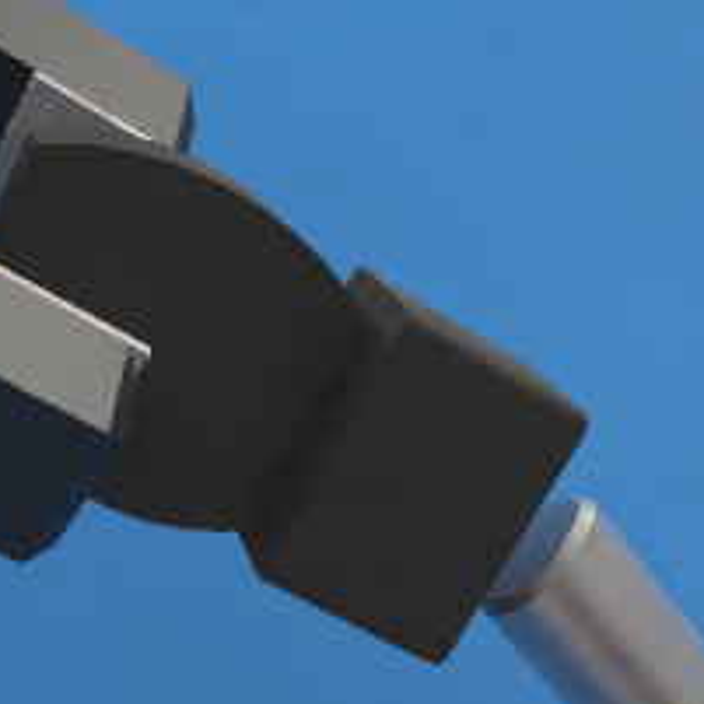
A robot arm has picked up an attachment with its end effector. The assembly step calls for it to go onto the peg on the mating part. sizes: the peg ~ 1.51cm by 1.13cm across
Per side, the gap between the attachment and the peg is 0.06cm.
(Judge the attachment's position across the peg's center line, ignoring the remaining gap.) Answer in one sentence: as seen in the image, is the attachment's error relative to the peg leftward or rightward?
Its error is leftward.
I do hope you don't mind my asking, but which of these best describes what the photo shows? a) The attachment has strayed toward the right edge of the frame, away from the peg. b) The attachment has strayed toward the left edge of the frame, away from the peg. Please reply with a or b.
b
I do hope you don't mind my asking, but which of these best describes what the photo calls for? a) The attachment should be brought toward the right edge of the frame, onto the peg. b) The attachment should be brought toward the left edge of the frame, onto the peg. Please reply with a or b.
a
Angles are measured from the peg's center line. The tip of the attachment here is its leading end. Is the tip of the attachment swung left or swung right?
It's swung right.
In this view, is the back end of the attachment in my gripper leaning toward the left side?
Yes
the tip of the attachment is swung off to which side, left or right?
right
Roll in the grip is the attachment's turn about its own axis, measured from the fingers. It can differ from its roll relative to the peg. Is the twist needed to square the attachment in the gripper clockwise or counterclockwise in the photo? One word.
clockwise
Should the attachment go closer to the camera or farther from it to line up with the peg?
Closer
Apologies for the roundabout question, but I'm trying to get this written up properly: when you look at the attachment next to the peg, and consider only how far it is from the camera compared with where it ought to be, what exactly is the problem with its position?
It's too far from the camera
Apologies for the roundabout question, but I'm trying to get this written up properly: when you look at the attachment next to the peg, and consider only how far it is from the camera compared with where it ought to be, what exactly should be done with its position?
Move it closer to the camera
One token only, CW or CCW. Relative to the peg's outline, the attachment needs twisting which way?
CCW
